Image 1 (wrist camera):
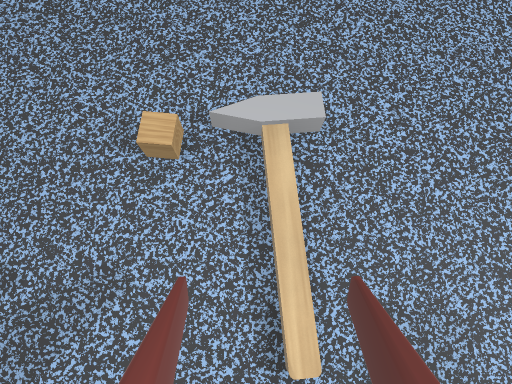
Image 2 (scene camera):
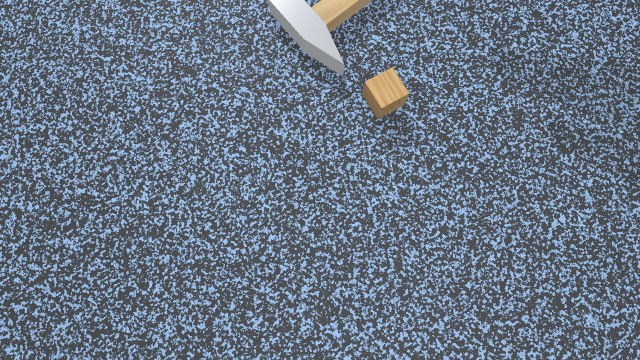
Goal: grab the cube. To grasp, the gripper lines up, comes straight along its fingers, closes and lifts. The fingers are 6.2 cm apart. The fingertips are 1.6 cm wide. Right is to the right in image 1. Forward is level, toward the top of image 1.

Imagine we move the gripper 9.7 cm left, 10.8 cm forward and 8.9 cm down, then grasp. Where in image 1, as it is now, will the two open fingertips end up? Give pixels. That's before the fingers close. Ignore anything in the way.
[86, 138] and [170, 138]

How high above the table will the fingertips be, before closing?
1.1 cm

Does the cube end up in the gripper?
No.

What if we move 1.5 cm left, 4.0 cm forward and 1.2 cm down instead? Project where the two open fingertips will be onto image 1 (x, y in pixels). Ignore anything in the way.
[164, 197] and [300, 197]

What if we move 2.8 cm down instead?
[198, 289] and [331, 289]

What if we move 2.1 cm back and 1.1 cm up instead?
[177, 354] and [364, 352]

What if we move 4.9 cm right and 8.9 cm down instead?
[288, 290] and [382, 290]
